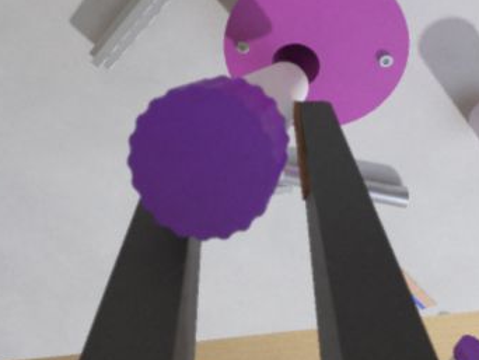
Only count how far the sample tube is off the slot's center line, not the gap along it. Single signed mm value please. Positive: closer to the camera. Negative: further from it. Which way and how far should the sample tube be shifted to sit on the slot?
3

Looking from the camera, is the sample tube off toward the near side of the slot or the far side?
Far side

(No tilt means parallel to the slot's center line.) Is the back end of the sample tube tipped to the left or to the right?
left

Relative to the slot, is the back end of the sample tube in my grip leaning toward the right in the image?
No

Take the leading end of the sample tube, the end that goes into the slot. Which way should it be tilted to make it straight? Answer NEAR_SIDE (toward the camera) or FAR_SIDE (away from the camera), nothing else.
NEAR_SIDE

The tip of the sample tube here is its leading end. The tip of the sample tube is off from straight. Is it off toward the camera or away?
away

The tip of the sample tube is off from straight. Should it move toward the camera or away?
toward

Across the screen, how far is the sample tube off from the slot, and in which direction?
3 mm to the left

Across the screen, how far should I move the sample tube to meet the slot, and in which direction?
3 mm to the right

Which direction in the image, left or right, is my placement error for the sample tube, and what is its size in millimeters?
Left, 3 mm
